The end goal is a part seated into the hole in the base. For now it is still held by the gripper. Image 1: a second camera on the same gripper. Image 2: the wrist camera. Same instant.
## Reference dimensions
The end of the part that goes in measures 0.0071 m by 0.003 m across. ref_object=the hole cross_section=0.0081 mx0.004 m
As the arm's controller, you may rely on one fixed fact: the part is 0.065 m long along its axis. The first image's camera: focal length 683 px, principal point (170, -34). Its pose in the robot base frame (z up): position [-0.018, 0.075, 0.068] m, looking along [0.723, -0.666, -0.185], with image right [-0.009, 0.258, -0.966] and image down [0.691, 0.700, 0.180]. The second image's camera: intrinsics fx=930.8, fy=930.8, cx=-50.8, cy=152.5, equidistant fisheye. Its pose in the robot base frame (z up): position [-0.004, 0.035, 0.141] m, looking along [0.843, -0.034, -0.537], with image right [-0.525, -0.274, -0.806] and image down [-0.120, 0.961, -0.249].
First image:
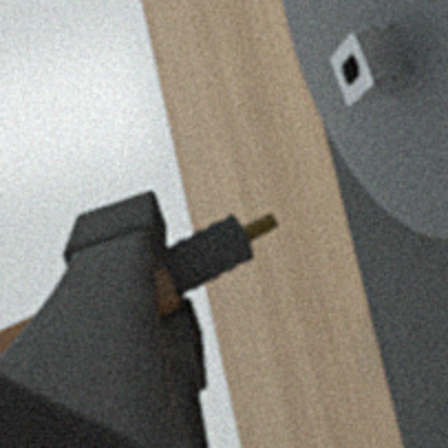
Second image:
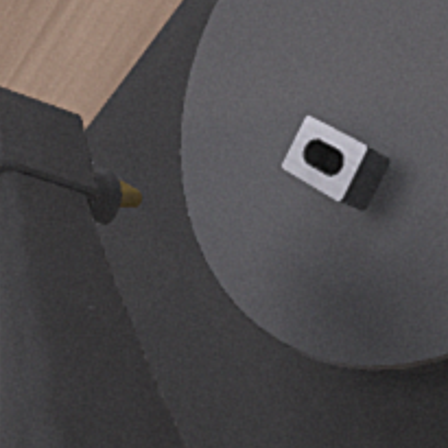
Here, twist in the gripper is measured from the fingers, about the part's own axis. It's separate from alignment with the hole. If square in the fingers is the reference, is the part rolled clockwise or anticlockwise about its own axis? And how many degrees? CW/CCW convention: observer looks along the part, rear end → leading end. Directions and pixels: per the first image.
27.2° anticlockwise

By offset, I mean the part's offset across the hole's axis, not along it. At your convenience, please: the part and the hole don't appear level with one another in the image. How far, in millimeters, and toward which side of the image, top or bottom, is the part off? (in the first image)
Toward the bottom, 22.7 mm

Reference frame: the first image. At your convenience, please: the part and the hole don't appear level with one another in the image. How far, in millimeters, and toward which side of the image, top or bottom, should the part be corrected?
Toward the top, 22.7 mm

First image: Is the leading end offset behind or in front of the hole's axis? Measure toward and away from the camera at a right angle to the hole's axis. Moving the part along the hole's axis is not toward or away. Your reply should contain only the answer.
Behind

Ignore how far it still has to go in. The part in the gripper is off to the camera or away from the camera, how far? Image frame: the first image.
Away from the camera, 15.5 mm.

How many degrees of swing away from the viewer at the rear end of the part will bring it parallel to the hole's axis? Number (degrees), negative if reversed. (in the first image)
6.9

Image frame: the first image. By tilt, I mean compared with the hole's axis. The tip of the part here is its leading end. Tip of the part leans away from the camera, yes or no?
Yes
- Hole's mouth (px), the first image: (350, 70)
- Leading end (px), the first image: (270, 221)
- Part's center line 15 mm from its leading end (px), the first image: (201, 257)
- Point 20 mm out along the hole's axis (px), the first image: (246, 93)
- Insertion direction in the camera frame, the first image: [0.97, -0.18, 0.18]
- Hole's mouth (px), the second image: (323, 157)
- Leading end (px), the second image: (128, 193)
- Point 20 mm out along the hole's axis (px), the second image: (251, 123)
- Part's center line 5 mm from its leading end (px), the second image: (106, 193)
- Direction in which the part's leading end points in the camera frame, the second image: [0.83, 0.04, 0.56]
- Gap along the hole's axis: 17.7 mm
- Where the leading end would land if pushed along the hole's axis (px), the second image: (196, 215)
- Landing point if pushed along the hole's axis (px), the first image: (356, 199)

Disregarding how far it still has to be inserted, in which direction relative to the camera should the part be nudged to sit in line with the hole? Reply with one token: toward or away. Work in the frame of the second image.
toward

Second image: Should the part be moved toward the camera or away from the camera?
toward the camera

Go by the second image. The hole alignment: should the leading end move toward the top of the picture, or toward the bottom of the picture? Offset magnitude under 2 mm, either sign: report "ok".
Up

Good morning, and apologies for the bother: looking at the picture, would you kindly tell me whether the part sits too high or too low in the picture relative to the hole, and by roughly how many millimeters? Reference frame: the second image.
Too low, by 16.9 mm
